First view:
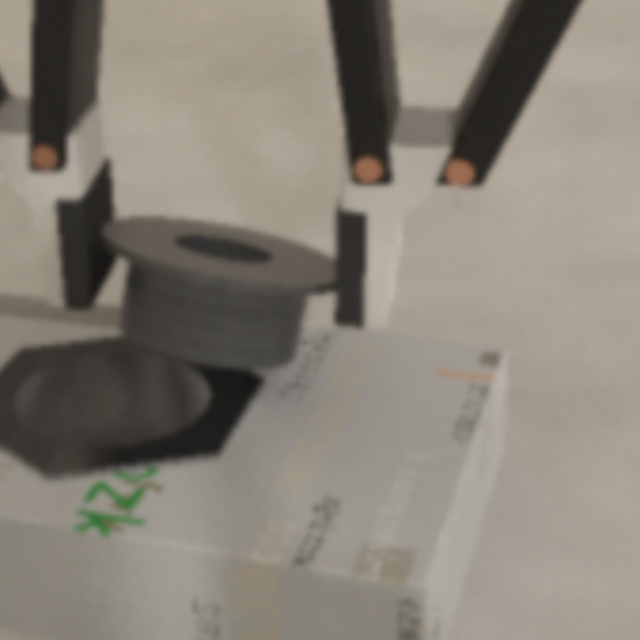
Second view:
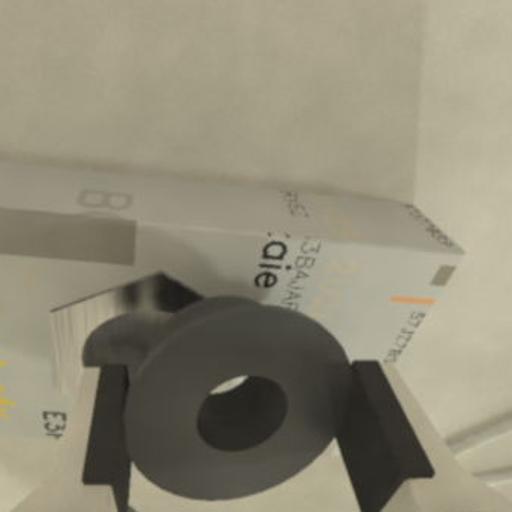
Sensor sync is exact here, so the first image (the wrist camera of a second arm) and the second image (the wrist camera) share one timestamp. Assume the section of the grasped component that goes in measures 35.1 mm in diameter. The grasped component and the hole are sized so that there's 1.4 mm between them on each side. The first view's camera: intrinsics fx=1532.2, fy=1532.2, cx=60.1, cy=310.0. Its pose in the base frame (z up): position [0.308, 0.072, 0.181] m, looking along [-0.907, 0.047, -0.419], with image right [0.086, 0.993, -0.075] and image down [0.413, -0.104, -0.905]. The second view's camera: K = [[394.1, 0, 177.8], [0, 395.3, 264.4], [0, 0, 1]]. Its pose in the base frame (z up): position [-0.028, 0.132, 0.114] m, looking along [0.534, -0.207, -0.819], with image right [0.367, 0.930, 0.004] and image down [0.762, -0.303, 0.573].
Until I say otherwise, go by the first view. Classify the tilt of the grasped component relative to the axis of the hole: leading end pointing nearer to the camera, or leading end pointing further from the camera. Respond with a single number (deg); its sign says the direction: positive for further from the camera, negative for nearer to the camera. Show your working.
If it were straight, the grasped component would be seen about 64° from end-on
It's seen about 74° from end-on
Its rear end leans 74 - 64 = 10° further from the camera, so its leading end points nearer to the camera
Answer: -10

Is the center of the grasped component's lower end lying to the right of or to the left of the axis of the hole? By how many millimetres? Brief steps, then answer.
Leading end at [206, 338], hole at [111, 397]
Gap along the axis ≈ 8.7 mm
Pushed straight in, it lands at [208, 378]
Its miss has a component of 97.7 px to the right
Scale that way ≈ 5.14 px/mm
Offset = 97.7 / 5.14 = 19.0 mm
Answer: right, 19.0 mm

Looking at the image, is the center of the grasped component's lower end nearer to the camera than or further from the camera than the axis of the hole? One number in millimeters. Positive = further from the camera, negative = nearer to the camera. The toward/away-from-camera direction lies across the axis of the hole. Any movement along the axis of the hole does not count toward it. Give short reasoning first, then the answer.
The first view: leading end at [206, 338], hole at [111, 397]
The second view: leading end at [218, 361], hole at [151, 362]
Let g be the gap along the axis, d the offset away from the first view's camera, and s the offset to the right in the first view
s ≈ 19.0 mm
In the first view it looks 10.1 mm out along the axis: 0.88 g + 0.47 d - 0.02 s = 10.1
In the second view it looks -1.2 mm out along the axis: 0.75 g - 0.62 d - 0.22 s = -1.2
Solving: g = 8.8 mm, d = 5.8 mm
Answer: 5.8

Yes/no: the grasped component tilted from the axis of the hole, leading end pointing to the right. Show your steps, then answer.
Leading end at [206, 338]
10 mm back along its center line: [216, 288]
If it were straight, that would be at [204, 291]
The difference has a component of 11.7 px to the right
At about 5.24 px/mm, that's 11.7 / 5.24 = 2.2 mm
Its rear end leans asin(2.2 / 10) = 13° that way, so its leading end points to the left
Answer: no
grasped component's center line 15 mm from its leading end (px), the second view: [238, 404]
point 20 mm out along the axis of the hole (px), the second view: [147, 429]
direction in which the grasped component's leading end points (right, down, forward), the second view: [-0.18, -0.37, 0.91]
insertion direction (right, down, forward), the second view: [0.00, -0.57, 0.82]
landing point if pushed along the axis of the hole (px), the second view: [215, 335]

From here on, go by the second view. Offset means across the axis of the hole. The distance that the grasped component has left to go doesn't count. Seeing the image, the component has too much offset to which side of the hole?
The right

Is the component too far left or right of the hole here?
right

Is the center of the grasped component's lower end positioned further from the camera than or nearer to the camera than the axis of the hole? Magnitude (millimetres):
nearer, 10.1 mm

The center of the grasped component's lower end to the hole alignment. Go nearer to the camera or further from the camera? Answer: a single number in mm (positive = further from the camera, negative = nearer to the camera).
10.1

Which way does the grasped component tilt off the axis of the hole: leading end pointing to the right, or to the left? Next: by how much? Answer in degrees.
left, 10°
